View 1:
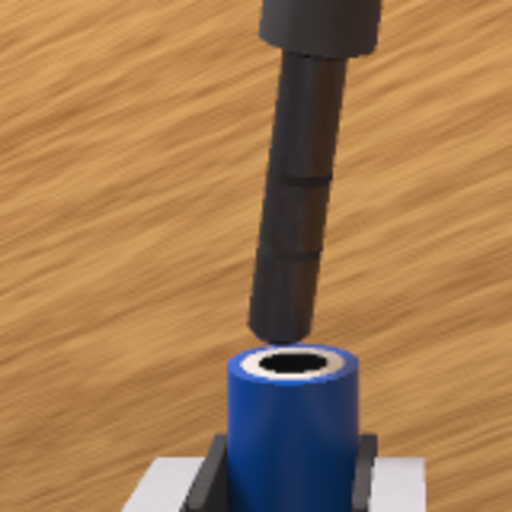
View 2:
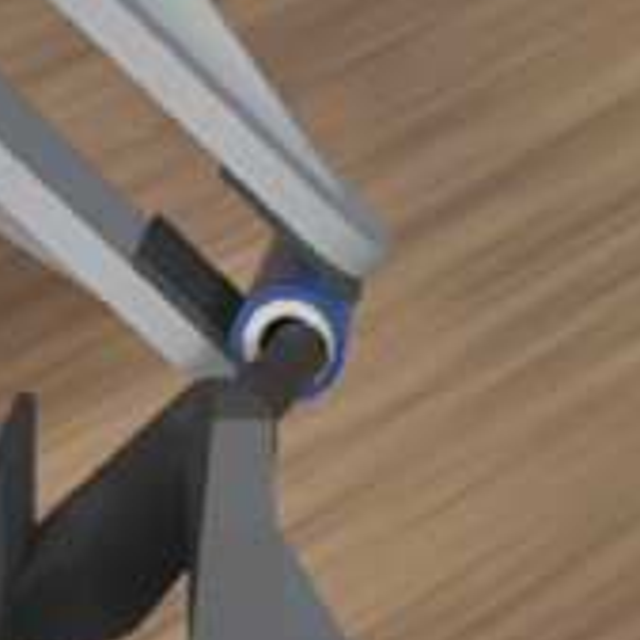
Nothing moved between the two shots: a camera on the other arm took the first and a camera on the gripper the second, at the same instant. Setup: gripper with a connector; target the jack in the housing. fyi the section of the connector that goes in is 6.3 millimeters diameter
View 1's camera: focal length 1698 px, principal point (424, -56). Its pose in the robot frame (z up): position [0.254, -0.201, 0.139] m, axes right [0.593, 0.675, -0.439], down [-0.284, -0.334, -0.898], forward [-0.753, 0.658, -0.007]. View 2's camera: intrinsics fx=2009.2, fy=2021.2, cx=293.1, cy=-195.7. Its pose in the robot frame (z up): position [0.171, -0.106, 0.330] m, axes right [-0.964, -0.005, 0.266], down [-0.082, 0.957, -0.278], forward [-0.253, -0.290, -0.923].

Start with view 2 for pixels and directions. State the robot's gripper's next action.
Swing the connector's tail end 10° right and 4° toward the camera, pivoting on its tip. Move the connector 2 mm left and 1 mm away from the camera. Then slide it straight in.
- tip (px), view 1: (277, 335)
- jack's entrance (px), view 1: (293, 363)
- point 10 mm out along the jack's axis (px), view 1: (292, 261)
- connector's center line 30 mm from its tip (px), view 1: (317, 40)
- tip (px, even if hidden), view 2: (304, 348)
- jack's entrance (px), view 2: (288, 345)
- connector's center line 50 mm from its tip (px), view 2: (150, 510)
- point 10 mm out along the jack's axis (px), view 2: (280, 370)
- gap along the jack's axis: 2 mm
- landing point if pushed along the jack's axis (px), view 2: (306, 343)
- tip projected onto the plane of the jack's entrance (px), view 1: (278, 359)
